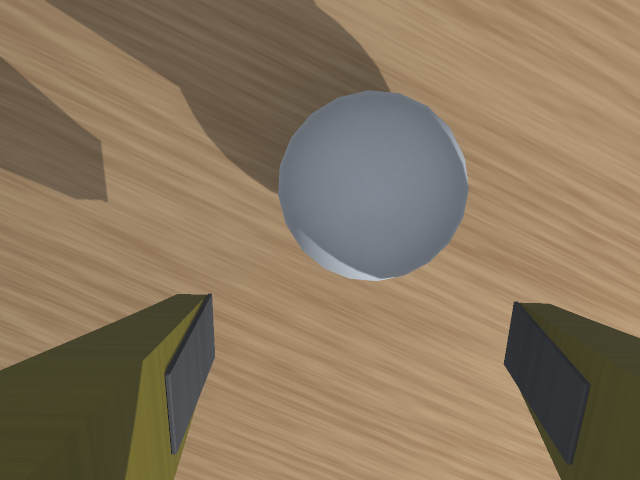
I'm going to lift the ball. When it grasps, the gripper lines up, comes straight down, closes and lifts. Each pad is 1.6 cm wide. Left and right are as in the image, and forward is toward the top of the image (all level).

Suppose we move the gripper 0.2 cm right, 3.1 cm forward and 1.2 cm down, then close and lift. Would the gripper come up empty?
No

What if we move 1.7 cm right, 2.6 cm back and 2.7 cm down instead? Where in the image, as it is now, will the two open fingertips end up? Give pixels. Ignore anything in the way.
(295, 360) and (520, 365)

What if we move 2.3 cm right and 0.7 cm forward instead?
(315, 299) and (616, 306)
